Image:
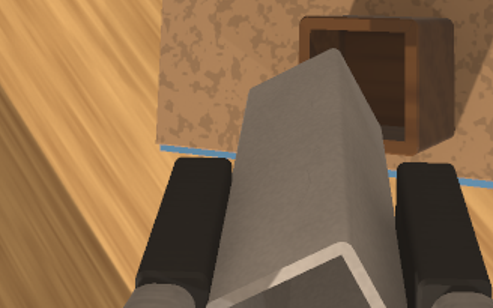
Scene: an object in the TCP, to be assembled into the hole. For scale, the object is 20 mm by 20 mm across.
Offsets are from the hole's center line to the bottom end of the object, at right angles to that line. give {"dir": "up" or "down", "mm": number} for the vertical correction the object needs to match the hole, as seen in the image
{"dir": "up", "mm": 3.7}

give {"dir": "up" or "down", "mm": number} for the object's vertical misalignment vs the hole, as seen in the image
{"dir": "down", "mm": 3.7}

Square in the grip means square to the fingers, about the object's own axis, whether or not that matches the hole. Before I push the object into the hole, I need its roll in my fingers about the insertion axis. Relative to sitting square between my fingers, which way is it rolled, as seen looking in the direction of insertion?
Counterclockwise

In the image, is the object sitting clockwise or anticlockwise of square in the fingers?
anticlockwise

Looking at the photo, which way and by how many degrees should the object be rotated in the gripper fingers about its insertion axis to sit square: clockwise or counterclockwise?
clockwise, 28°

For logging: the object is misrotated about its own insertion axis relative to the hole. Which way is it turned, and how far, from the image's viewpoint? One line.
counterclockwise 25 degrees

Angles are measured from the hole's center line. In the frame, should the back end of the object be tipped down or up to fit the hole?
up

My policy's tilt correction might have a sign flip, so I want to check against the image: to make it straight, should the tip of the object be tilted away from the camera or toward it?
The tip should be tilted toward the camera.

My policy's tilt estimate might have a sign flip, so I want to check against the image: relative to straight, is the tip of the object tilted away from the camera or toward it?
The tip is tilted away from the camera.

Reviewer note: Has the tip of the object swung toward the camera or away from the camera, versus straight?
The tip has swung 20° away from the camera.

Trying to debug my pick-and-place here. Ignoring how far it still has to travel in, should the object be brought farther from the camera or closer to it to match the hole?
Closer

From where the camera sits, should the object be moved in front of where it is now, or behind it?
in front

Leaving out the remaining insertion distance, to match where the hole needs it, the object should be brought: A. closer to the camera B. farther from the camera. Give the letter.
A
